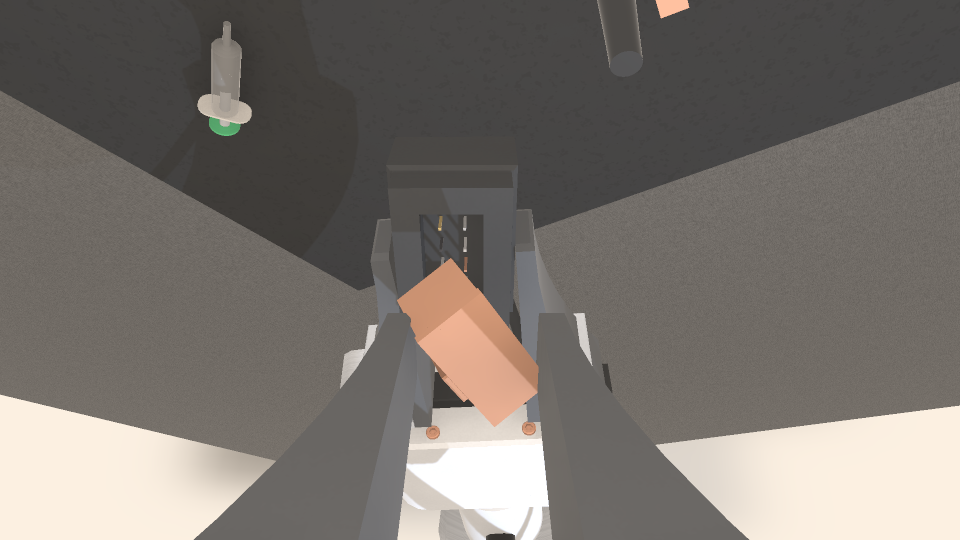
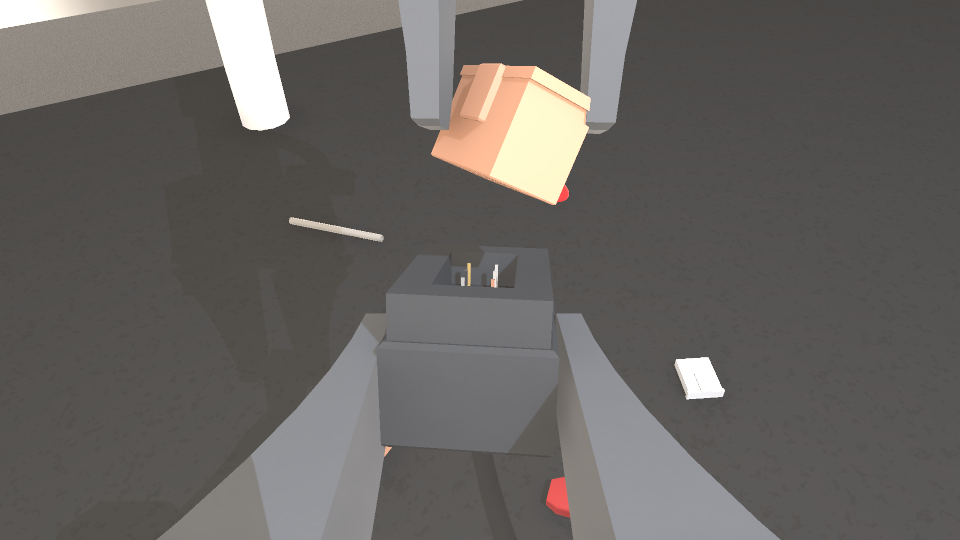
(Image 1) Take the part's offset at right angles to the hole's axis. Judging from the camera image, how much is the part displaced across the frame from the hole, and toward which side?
1.8 mm toward the right
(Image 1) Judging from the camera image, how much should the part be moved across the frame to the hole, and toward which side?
1.8 mm toward the left
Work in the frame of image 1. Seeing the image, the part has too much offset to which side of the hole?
The right
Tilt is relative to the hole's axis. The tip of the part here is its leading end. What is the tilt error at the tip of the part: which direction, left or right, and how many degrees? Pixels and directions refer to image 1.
Left, 20°
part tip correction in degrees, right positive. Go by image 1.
20
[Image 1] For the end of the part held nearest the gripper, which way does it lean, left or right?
right
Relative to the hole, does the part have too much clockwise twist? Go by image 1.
No.
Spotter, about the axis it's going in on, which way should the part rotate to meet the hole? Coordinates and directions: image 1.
Clockwise
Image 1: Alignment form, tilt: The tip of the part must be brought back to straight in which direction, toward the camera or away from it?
The tip must be brought back 10° toward the camera.
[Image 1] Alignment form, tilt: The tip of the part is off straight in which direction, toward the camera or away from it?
The tip is off straight by 10° away from the camera.
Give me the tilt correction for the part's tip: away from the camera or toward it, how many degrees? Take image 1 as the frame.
Toward the camera, 10°
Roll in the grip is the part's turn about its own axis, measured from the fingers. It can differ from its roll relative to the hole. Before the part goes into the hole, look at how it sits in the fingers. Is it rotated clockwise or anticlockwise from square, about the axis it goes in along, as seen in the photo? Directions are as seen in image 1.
It's rotated anticlockwise from square.
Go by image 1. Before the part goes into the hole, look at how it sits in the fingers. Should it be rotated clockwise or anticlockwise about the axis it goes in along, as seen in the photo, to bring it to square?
It should be rotated clockwise.
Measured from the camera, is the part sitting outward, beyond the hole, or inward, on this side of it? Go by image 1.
Outward
